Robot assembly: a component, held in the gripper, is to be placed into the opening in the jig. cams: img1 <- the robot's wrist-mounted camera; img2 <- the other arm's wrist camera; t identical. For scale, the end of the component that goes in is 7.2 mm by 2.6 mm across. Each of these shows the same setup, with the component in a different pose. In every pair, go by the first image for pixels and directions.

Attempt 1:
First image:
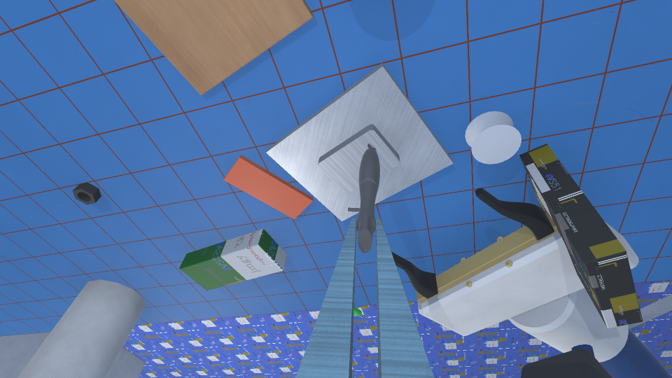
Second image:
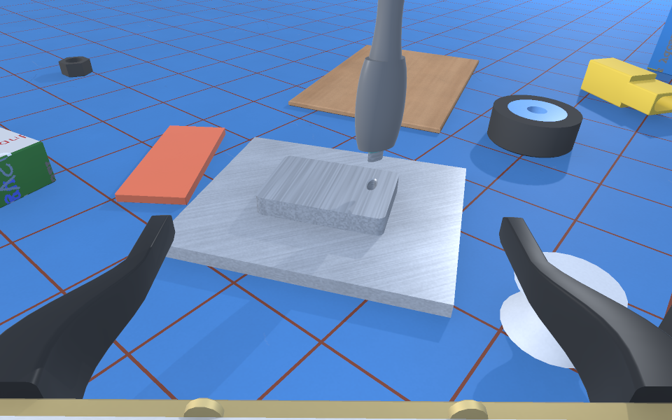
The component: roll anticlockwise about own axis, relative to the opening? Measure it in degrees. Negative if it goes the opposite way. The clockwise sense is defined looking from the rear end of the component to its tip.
-37
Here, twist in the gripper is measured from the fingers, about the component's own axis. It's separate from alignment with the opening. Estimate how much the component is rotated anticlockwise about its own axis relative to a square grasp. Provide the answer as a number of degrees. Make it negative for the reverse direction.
0
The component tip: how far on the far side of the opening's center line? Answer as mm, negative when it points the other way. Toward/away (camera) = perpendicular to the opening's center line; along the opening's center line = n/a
-1.6
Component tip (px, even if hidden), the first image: (370, 154)

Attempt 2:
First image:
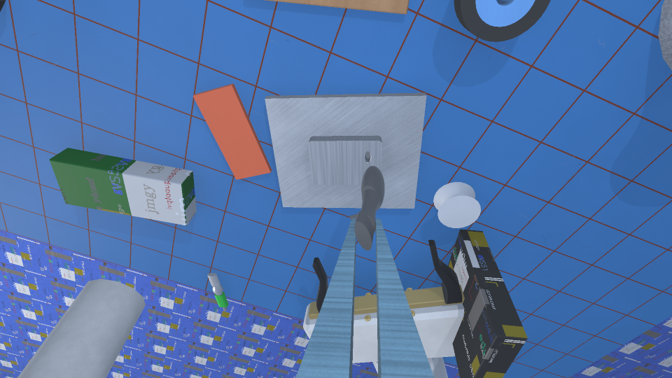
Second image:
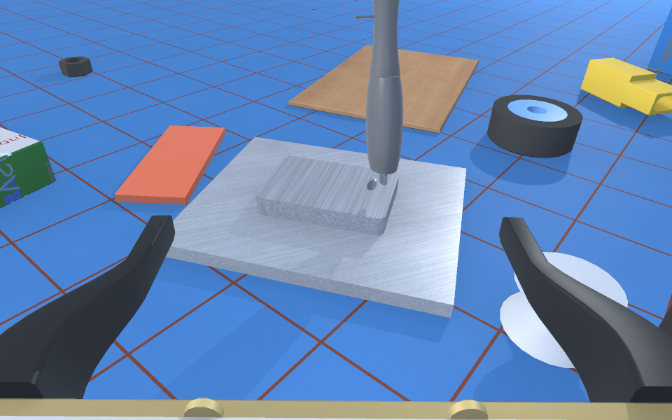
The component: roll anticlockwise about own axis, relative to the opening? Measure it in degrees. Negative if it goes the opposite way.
19
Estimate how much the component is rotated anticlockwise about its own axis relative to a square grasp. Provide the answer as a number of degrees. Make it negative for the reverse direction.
19
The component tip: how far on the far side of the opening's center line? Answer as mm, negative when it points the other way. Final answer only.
8.8
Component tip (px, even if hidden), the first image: (376, 174)

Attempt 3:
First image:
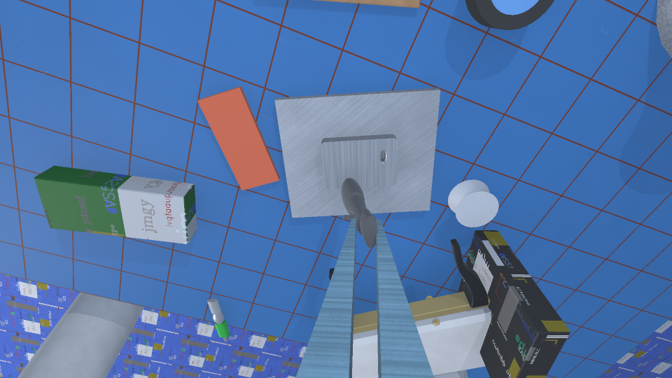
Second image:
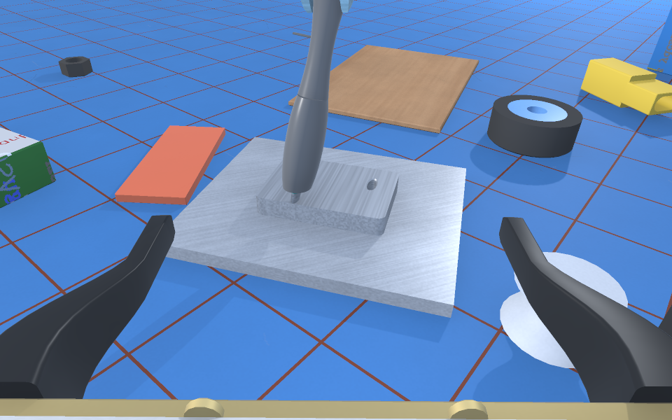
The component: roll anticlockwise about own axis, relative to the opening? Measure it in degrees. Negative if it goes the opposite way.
-1
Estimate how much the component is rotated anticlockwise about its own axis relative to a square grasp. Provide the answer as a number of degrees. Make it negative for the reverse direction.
2
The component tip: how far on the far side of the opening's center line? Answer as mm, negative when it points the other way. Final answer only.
17.1
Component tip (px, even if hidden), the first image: (347, 187)

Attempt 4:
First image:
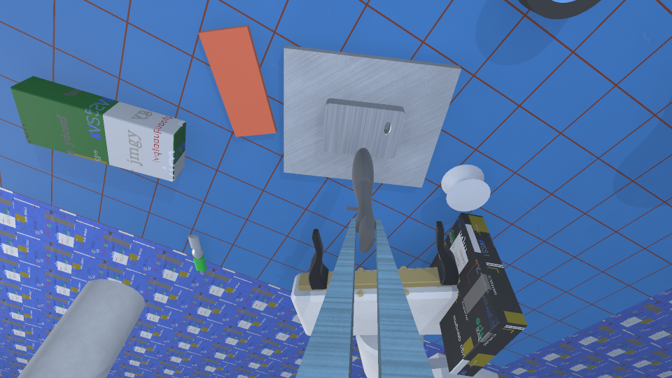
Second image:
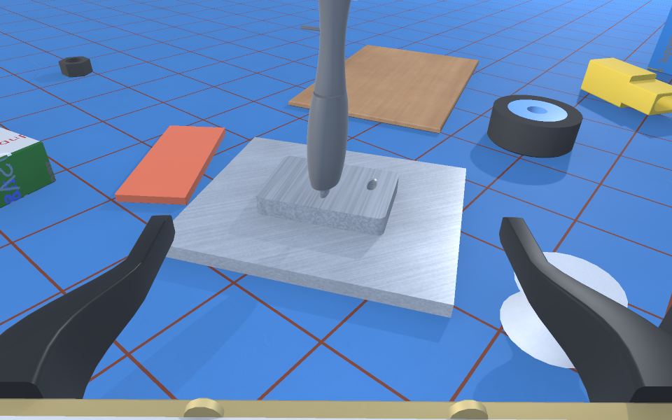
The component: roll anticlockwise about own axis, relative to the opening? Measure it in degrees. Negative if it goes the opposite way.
-2
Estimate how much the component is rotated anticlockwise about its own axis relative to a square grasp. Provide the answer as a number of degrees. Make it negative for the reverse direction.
-11
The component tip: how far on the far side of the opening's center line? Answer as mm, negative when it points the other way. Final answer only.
14.5
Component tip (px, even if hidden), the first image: (361, 154)

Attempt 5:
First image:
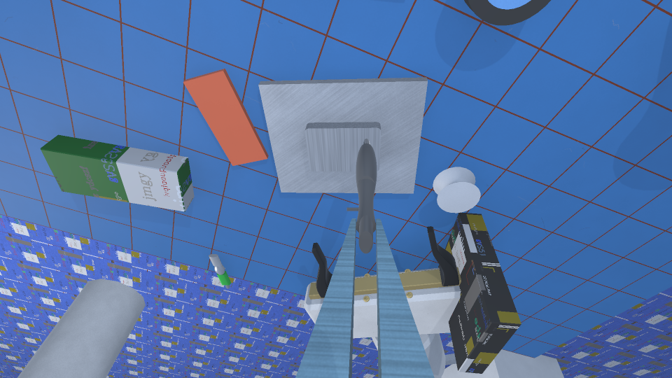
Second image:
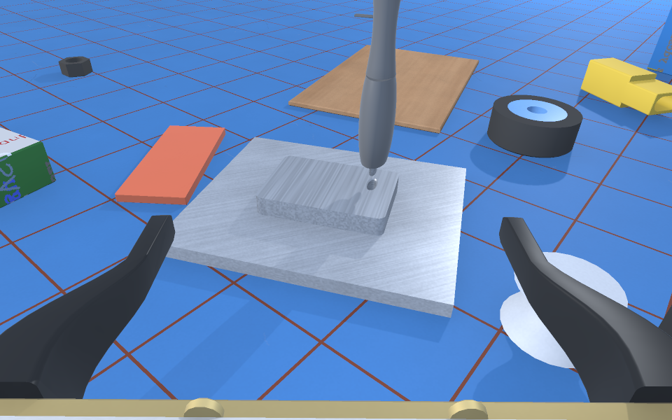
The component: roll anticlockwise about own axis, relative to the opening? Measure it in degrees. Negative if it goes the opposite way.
0
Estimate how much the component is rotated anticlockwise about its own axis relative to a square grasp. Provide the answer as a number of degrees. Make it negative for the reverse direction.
0
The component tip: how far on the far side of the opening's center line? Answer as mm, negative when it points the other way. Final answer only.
0.0
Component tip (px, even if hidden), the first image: (366, 149)

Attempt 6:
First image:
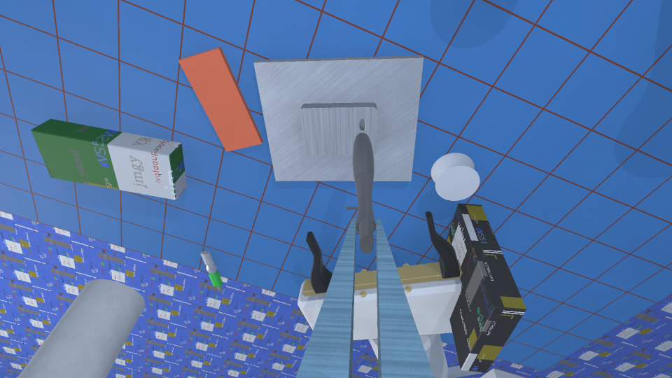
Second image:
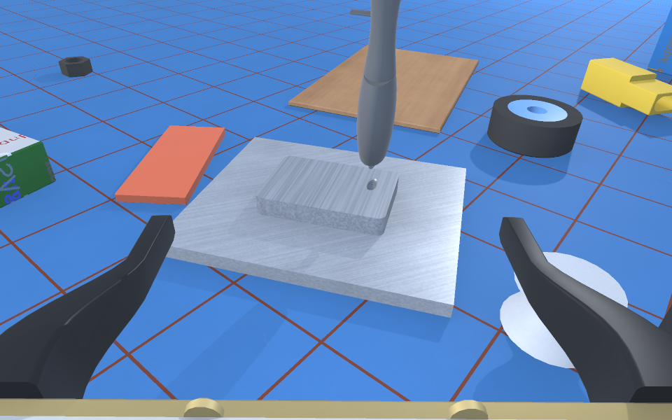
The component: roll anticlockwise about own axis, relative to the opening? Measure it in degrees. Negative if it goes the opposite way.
1
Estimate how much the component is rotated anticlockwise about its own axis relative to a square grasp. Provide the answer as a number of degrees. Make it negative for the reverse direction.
1
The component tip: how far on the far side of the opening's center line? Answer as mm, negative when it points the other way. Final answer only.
2.7
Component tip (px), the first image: (362, 137)
